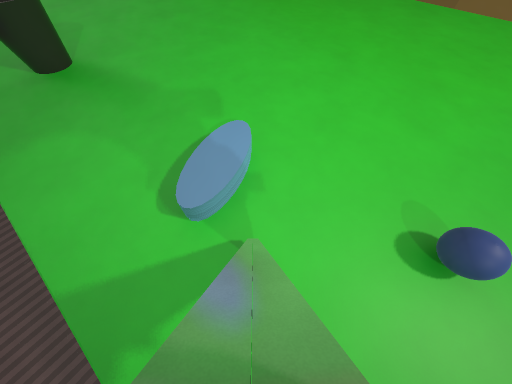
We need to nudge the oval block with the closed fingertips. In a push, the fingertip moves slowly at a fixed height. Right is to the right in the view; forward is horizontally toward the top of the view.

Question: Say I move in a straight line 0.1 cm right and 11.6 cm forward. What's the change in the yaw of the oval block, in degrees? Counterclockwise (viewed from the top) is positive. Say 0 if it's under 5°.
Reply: 0

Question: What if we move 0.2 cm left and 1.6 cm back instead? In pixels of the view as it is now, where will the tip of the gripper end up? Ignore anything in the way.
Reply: (249, 269)
